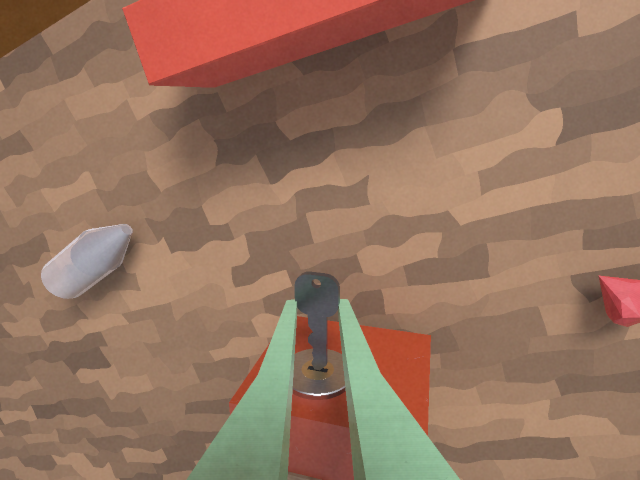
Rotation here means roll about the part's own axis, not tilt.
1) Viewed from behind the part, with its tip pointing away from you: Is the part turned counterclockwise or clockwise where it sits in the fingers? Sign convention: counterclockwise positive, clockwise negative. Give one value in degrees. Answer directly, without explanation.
-16
